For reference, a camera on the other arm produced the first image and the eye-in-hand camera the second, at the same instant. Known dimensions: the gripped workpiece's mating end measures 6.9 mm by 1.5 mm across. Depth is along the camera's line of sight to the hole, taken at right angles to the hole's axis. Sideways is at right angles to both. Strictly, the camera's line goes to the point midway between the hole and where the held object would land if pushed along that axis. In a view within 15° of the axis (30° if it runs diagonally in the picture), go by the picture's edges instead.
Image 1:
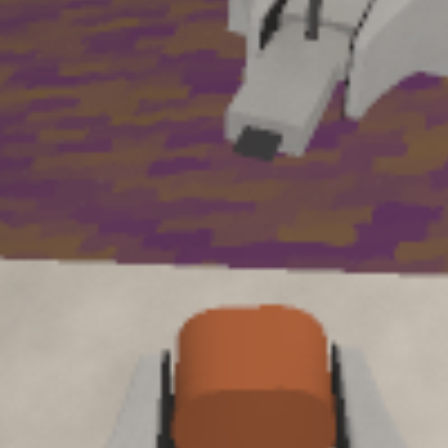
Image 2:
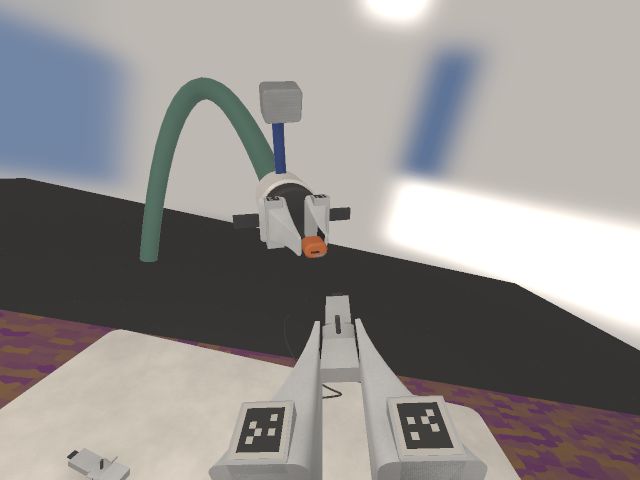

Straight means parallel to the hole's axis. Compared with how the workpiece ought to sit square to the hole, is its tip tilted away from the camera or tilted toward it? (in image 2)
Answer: Away from the camera
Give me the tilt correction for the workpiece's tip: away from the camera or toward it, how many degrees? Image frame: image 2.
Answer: Toward the camera, 10°
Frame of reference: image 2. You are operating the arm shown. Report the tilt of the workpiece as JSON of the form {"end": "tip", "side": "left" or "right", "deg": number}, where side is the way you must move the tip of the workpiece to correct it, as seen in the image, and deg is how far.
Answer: {"end": "tip", "side": "left", "deg": 16}
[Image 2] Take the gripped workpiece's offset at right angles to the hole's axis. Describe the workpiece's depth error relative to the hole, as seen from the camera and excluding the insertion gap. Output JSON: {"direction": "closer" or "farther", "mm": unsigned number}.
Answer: {"direction": "farther", "mm": 5}
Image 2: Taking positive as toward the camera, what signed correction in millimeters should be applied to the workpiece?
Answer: +5 mm
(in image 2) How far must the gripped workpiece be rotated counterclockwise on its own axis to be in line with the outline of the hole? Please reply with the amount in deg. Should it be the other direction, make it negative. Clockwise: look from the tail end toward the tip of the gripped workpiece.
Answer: -7
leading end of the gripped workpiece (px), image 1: (252, 154)
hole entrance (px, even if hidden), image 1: (262, 340)
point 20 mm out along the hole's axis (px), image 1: (258, 243)
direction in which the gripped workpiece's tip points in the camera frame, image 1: [-0.36, 0.44, -0.83]
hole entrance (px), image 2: (315, 252)
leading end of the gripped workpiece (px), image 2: (337, 293)
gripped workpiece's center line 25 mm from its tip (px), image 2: (338, 319)
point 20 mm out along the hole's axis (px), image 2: (322, 264)
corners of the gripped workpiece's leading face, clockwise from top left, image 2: (331, 293), (342, 292), (342, 294), (331, 295)
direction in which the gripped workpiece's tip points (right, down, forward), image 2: [0.04, -0.40, 0.91]
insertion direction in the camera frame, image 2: [-0.29, -0.40, 0.87]
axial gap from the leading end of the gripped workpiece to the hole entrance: 51 mm
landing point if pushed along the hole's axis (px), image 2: (315, 257)
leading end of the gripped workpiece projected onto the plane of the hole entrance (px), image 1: (260, 370)
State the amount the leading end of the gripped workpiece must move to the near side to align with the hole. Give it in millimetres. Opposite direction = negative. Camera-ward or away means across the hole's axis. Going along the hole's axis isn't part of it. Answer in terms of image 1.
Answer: 5
